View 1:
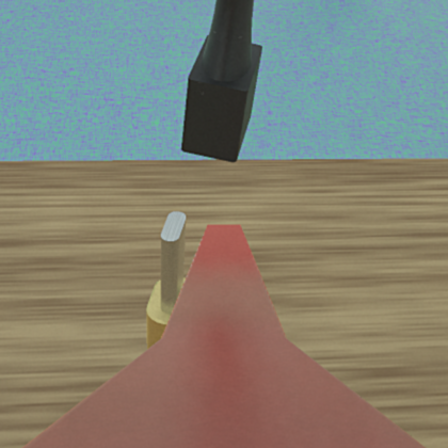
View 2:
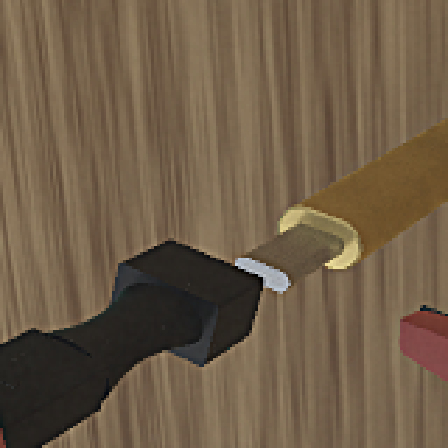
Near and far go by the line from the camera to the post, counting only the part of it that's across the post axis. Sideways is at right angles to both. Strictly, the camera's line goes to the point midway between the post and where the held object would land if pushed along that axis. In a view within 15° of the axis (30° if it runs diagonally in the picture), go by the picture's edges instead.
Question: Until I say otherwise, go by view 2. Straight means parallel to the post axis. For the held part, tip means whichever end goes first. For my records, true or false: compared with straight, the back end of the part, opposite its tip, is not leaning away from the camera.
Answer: True
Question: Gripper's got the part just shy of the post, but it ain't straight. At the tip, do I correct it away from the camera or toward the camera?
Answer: Toward
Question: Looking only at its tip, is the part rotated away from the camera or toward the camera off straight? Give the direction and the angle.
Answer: Away from the camera, 4°
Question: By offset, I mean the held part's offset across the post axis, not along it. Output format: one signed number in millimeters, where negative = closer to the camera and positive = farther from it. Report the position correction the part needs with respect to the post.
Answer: 11
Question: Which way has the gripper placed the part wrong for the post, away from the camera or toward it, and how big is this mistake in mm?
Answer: Toward the camera, 11 mm.
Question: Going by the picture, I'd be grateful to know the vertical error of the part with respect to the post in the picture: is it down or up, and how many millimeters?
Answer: Up, 3 mm
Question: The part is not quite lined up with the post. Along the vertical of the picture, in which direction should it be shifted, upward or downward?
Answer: Downward
